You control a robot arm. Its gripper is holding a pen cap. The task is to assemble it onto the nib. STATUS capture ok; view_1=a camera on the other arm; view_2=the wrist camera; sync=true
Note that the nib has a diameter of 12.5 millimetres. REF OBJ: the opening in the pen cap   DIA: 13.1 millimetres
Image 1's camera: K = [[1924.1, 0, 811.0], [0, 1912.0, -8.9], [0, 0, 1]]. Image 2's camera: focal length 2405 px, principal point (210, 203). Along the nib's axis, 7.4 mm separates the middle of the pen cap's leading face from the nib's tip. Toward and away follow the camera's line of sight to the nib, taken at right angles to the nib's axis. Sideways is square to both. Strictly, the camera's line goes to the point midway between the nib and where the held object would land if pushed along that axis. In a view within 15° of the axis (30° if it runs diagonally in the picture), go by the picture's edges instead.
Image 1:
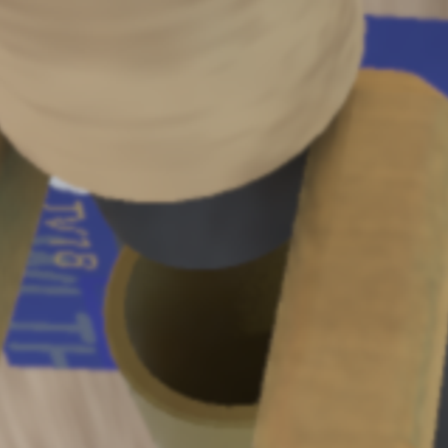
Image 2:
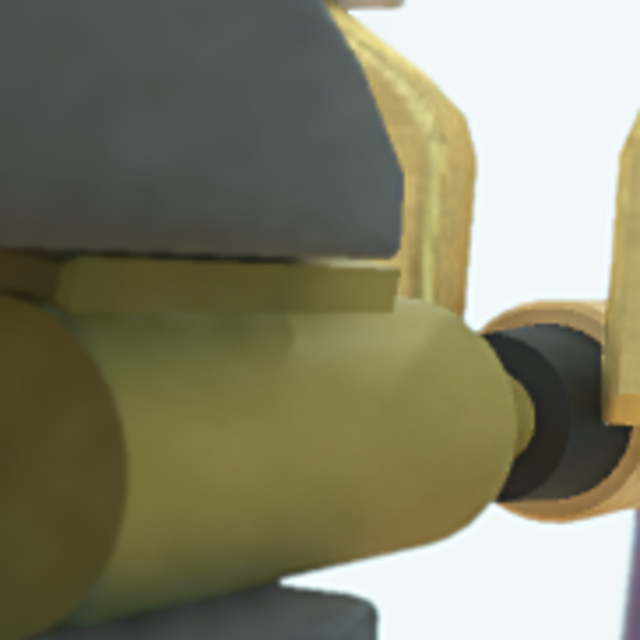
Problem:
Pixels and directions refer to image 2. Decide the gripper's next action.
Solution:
It's lined up and straight, so guide it straight on.
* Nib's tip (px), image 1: (234, 231)
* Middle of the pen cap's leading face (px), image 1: (248, 293)
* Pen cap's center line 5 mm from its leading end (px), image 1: (259, 329)
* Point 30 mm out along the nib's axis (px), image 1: (293, 430)
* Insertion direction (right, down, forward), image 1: [0.12, -0.54, -0.83]
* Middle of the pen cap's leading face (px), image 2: (399, 423)
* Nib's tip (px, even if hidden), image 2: (447, 422)
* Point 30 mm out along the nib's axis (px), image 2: (232, 446)
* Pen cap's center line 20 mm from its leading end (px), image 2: (253, 438)
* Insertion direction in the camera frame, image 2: [0.46, 0.04, 0.89]
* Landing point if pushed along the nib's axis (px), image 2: (445, 418)
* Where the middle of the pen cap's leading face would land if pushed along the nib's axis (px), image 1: (230, 235)
